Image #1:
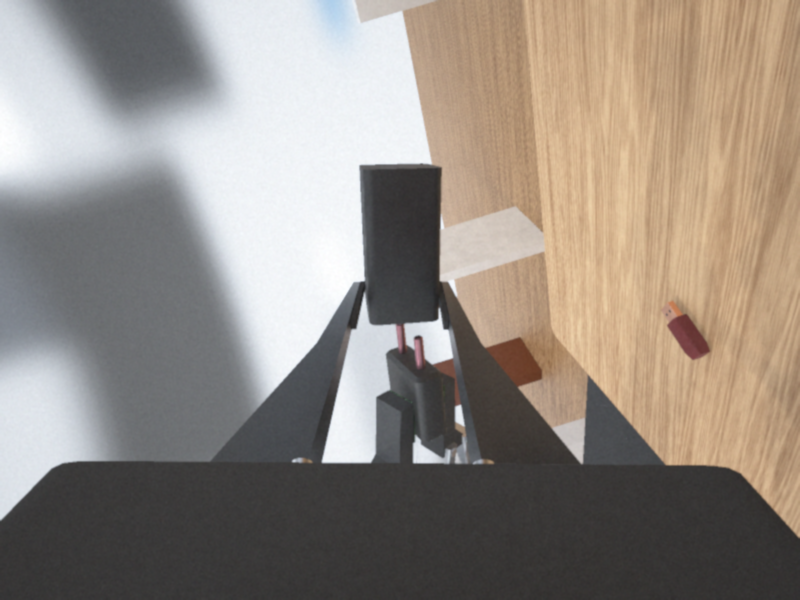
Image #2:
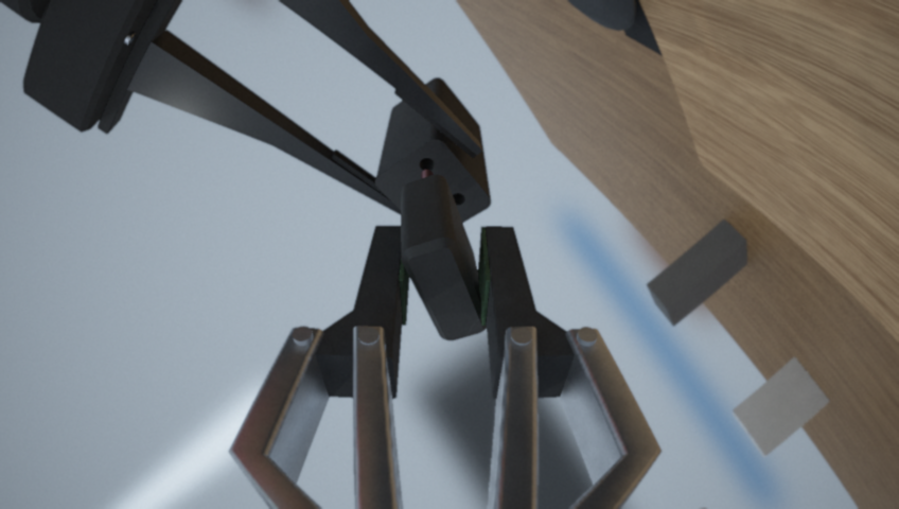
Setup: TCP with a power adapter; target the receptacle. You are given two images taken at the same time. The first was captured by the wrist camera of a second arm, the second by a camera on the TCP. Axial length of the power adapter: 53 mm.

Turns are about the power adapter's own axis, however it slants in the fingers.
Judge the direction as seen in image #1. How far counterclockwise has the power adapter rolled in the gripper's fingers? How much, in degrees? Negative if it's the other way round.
-19
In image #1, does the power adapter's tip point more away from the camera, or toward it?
toward
